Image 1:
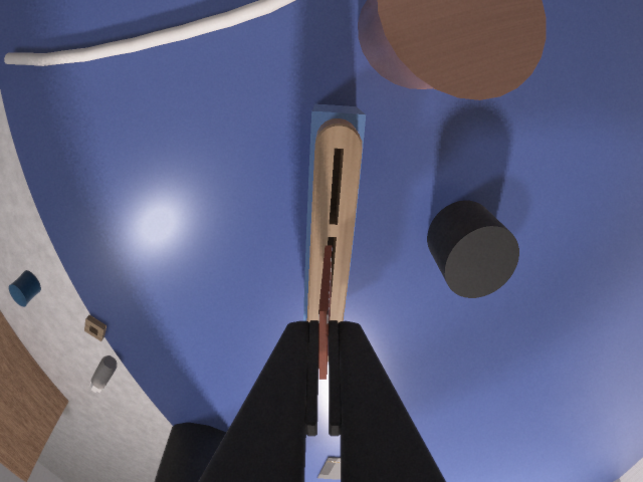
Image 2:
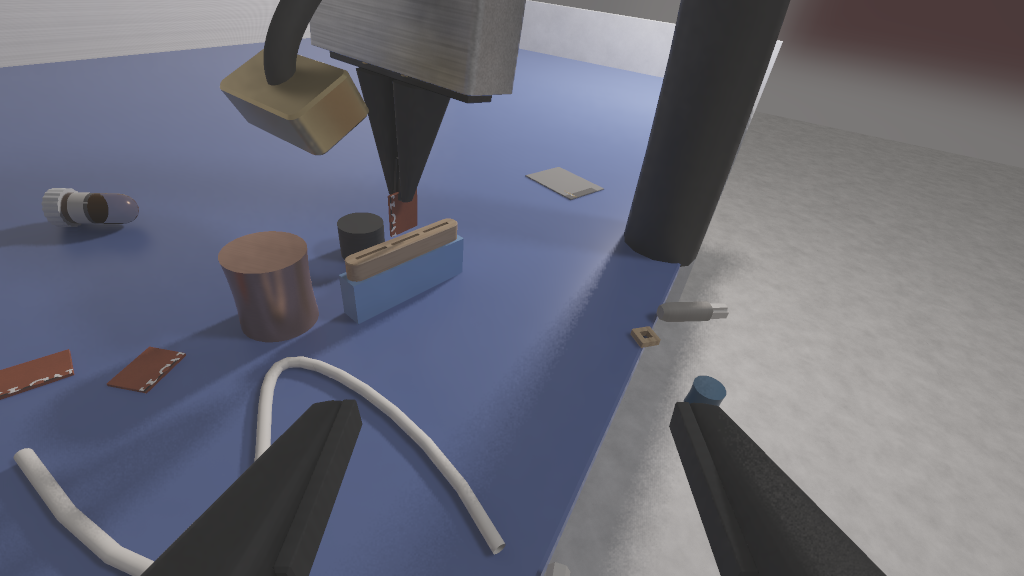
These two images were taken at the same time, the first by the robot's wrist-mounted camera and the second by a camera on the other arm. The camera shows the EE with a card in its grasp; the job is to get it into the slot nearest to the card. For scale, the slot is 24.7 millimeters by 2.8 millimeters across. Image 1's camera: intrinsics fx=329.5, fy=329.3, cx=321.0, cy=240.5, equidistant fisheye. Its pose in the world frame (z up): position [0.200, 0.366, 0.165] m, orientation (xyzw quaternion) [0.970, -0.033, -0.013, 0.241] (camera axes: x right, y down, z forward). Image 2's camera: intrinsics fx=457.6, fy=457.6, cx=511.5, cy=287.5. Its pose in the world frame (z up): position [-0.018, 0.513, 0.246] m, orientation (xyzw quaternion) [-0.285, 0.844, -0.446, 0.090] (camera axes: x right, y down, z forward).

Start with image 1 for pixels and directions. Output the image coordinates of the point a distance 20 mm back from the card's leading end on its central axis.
(325, 317)

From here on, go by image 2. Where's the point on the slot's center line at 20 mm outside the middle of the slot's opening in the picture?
(404, 214)

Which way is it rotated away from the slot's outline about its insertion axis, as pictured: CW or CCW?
CCW

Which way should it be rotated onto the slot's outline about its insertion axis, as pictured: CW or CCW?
CW

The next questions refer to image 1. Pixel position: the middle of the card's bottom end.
(328, 278)

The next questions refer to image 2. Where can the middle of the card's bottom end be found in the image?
(404, 230)

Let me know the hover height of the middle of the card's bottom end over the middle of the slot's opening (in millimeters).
8

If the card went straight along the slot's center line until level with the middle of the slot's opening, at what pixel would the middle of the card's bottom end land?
(404, 240)

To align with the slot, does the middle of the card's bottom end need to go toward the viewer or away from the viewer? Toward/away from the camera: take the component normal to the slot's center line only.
Away

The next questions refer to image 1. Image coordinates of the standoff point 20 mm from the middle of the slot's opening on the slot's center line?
(330, 305)

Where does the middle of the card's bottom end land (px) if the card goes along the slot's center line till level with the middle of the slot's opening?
(327, 265)

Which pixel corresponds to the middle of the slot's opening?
(329, 268)

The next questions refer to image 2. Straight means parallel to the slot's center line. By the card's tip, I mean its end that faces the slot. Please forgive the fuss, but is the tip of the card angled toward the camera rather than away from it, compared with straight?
No

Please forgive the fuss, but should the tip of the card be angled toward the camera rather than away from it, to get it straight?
Yes

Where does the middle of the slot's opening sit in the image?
(405, 239)

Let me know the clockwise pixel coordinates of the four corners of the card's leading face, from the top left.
(390, 236), (415, 224), (417, 225), (392, 237)

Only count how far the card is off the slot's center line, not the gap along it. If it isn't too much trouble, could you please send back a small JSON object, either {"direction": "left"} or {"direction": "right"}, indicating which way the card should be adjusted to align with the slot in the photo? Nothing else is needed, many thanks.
{"direction": "right"}

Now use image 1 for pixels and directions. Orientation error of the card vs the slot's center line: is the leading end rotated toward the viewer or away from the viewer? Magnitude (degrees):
2° away

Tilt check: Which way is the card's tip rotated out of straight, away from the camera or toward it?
The tip is rotated 2° away from the camera.
